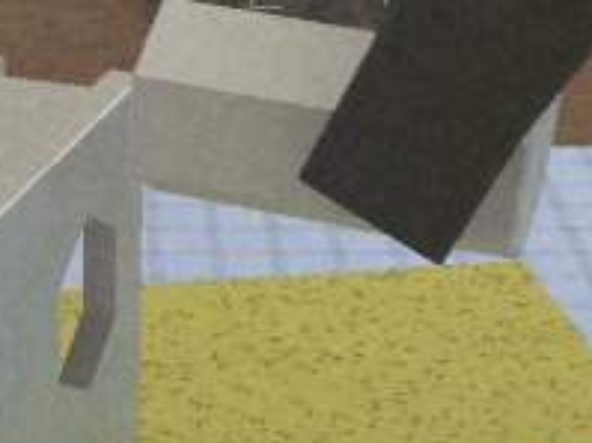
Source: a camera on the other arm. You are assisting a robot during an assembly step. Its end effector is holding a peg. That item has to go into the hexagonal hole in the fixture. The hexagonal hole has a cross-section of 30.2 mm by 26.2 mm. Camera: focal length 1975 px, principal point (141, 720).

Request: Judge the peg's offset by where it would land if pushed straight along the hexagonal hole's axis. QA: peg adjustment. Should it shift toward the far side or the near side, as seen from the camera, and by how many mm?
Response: Far side, 6.9 mm

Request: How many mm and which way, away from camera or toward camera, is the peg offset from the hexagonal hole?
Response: 6.9 mm toward the camera.

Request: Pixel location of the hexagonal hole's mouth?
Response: (88, 305)

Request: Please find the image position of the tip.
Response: (156, 95)

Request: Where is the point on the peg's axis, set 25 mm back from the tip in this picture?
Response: (316, 124)

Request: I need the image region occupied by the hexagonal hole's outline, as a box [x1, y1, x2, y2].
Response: [58, 216, 116, 389]

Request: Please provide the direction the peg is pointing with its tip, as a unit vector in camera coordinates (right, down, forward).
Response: [-0.94, -0.24, 0.23]

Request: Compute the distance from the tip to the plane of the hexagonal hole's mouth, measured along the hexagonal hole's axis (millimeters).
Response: 8.6

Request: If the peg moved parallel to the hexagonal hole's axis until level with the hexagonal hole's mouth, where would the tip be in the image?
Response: (102, 88)
